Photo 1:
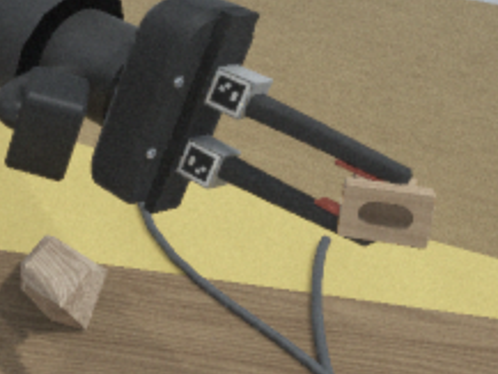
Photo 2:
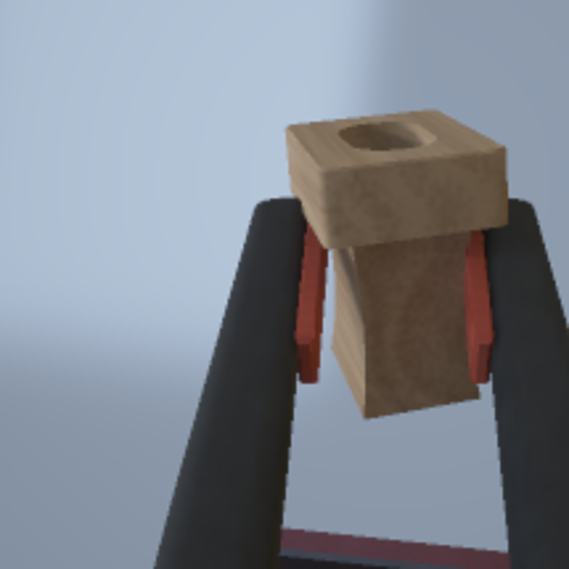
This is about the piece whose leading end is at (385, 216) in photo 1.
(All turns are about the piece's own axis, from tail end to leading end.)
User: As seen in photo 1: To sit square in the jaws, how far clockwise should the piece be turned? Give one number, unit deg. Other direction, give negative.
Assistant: 14
